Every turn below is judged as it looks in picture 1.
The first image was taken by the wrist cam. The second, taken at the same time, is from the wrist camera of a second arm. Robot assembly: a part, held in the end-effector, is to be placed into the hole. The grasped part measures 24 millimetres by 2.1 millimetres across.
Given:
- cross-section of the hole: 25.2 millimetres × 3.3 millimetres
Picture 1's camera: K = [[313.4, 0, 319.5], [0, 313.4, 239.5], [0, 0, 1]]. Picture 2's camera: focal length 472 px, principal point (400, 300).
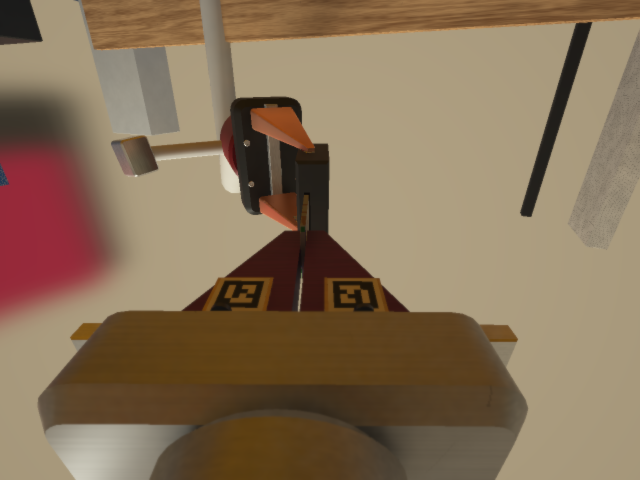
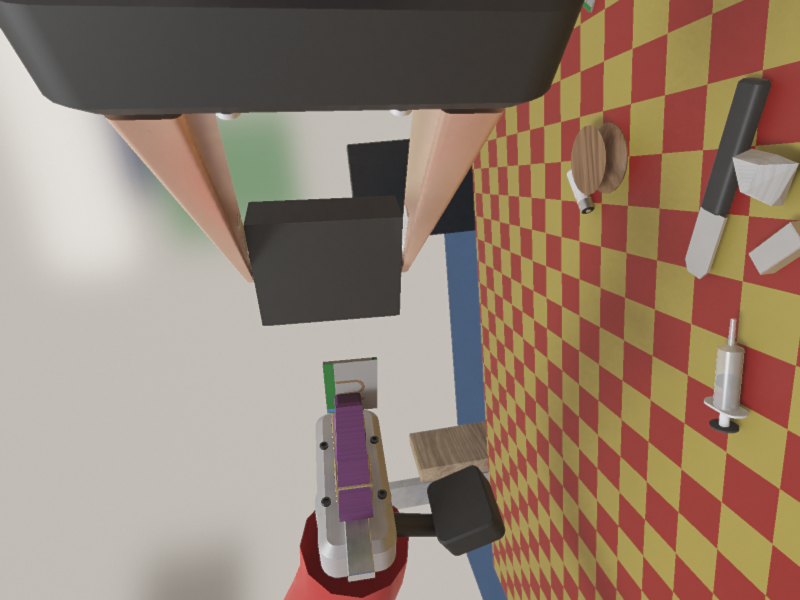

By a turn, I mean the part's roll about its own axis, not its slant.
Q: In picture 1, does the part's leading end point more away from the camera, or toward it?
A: away
